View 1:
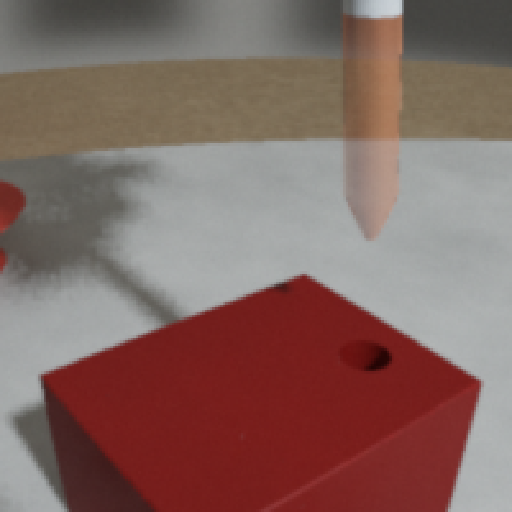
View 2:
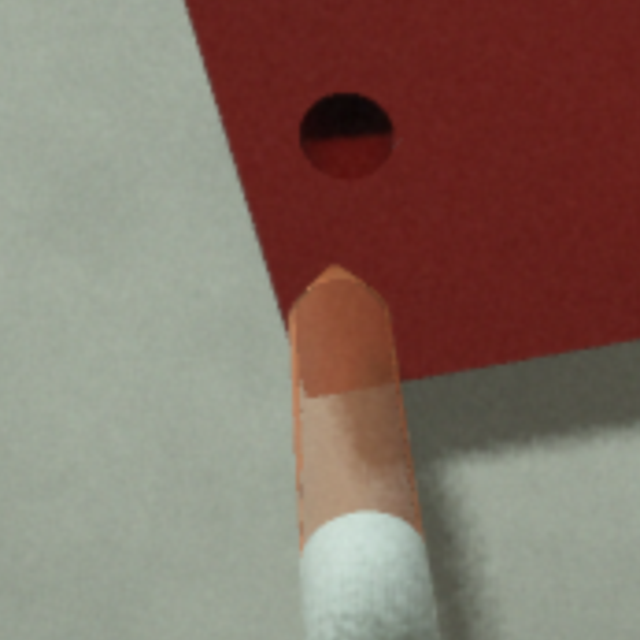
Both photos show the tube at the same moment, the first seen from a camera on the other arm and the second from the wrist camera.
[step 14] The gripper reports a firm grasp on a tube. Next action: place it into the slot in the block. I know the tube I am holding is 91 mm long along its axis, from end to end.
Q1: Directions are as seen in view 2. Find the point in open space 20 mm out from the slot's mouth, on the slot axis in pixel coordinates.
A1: [338, 217]

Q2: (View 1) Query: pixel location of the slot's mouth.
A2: [365, 355]

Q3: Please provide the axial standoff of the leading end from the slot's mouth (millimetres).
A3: 26.7

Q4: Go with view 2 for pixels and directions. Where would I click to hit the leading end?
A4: [334, 276]

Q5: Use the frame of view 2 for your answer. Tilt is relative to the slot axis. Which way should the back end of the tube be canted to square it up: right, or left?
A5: It should be canted left.

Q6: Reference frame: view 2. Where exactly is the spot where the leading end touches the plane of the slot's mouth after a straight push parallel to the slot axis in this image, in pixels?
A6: [346, 162]

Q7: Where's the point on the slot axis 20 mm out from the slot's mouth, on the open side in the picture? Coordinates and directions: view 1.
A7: [375, 274]

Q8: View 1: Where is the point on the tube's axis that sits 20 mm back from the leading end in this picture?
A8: [371, 143]

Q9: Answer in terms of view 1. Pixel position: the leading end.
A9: [370, 237]

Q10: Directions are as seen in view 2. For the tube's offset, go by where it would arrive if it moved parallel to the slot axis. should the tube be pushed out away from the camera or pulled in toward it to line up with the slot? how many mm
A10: pulled in toward the camera, 3.4 mm

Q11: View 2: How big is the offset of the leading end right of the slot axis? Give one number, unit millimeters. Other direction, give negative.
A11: 0.3

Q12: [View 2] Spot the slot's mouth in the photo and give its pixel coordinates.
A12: [346, 136]

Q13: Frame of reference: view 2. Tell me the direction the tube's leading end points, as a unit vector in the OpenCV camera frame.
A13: [-0.11, -0.51, 0.85]

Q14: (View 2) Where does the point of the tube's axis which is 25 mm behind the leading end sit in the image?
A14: [349, 415]

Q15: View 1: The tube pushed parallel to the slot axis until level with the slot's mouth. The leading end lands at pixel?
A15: [357, 347]

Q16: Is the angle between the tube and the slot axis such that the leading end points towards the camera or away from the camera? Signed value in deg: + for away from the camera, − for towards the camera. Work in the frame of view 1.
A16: 3.6

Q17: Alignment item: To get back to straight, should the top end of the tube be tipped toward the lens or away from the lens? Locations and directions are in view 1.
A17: The top end should be tipped 3.6° away from the lens.

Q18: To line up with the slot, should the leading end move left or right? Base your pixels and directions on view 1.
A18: right
